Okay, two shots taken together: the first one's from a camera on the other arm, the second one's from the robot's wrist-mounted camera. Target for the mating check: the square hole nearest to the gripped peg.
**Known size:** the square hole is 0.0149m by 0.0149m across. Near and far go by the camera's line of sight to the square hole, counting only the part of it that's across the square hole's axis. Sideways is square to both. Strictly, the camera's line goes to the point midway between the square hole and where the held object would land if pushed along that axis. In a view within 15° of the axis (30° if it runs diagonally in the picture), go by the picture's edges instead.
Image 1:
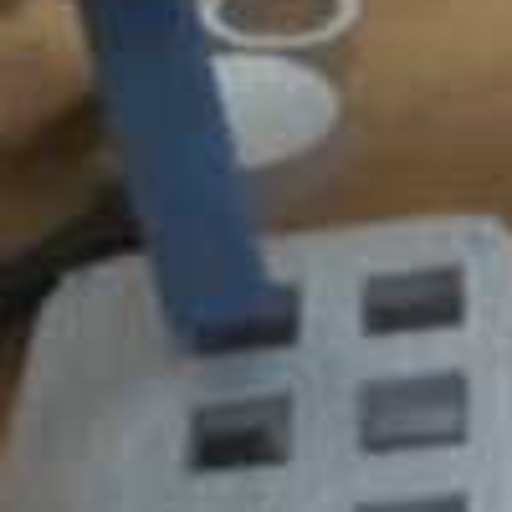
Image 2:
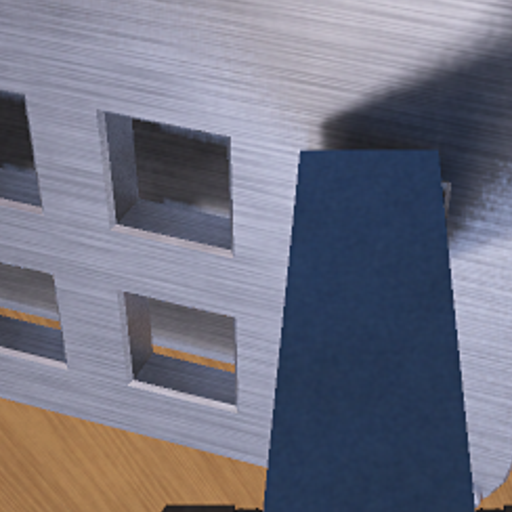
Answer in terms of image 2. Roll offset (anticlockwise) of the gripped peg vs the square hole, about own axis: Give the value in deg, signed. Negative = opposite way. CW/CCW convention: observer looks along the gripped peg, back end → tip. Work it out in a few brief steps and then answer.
Across its tip, its midline runs from (302, 211) to (435, 211)
Matched to the square hole, that would run from (302, 207) to (435, 215)
So it's rolled about 4° anticlockwise
Answer: 4

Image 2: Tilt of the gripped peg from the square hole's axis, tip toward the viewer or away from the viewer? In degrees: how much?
10° away

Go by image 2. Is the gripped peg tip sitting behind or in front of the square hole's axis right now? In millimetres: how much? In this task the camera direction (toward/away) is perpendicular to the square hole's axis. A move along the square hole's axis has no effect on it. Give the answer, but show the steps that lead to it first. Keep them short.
Image 2: tip at (369, 211), square hole at (374, 231)
Image 1: tip at (220, 308), square hole at (250, 317)
Let g be the gap along the axis, d the offset away from image 2's camera, and s the offset to the right in image 2
s ≈ -1.5 mm
In image 2 it looks -1.5 mm out along the axis: 0.59 g + 0.81 d + 0.01 s = -1.5
In image 1 it looks 2.6 mm out along the axis: 0.79 g - 0.36 d + 0.5 s = 2.6
Solving: g = 2.6 mm, d = -3.7 mm
Answer: 3.7 mm in front

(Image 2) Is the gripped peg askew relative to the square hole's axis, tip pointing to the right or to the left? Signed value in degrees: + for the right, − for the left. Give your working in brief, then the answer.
Tip at (369, 211)
30 mm back along its center line: (369, 381)
If it were straight, that would be at (269, 383)
The difference has a component of 84.9 px to the right
At about 11.38 px/mm, that's 84.9 / 11.38 = 7.5 mm
Its back end leans asin(7.5 / 30) = 14° that way, so its tip points to the left
Answer: -14

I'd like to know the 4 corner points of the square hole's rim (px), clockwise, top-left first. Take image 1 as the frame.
(207, 293), (300, 281), (295, 343), (198, 355)

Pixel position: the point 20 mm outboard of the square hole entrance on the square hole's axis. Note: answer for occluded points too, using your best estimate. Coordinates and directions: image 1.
(221, 213)

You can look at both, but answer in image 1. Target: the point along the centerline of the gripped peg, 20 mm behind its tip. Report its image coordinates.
(187, 186)

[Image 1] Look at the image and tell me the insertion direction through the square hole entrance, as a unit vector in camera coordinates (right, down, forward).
[0.18, 0.77, 0.62]

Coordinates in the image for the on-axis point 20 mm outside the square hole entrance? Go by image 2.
(315, 336)

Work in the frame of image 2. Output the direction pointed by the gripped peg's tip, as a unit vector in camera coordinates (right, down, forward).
[0.00, -0.62, 0.78]

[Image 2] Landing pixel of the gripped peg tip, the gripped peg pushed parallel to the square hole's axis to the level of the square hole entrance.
(376, 199)

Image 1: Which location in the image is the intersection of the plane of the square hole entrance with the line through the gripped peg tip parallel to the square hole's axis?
(224, 320)

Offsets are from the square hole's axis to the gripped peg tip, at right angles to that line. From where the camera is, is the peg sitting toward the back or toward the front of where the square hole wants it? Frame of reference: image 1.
back

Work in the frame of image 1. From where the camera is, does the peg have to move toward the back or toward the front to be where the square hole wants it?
front
